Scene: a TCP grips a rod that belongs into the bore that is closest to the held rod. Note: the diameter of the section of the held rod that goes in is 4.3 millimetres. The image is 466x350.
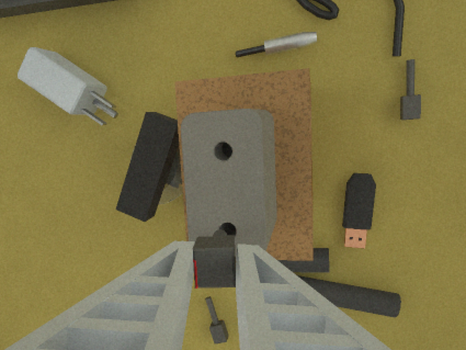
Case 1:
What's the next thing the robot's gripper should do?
Swing the rod's back end 8.6° left and 3.0° down in the image, pivoting on its leading end. Move the rod 1.3 mm right and 0.7 mm up in the image. Then slide it straight in.

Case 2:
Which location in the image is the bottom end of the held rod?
(220, 236)

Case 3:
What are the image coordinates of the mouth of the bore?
(227, 231)

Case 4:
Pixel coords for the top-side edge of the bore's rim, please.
(227, 222)

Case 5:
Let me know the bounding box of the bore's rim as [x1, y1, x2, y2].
[218, 222, 236, 239]

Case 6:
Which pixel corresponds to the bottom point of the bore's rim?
(227, 240)

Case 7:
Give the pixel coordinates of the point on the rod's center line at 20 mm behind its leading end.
(216, 254)

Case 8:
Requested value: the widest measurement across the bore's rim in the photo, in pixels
18

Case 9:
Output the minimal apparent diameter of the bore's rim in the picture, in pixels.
17

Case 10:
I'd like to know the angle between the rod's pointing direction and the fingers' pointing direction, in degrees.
3.7

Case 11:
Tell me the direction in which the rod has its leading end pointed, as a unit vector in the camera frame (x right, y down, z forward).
[0.12, -0.16, 0.98]

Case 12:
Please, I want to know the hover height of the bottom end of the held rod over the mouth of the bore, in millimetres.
4.0

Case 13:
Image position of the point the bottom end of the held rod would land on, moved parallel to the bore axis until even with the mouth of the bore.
(222, 233)

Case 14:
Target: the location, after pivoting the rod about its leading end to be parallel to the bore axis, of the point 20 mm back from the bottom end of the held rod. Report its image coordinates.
(204, 257)

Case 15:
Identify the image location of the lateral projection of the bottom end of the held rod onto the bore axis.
(224, 234)
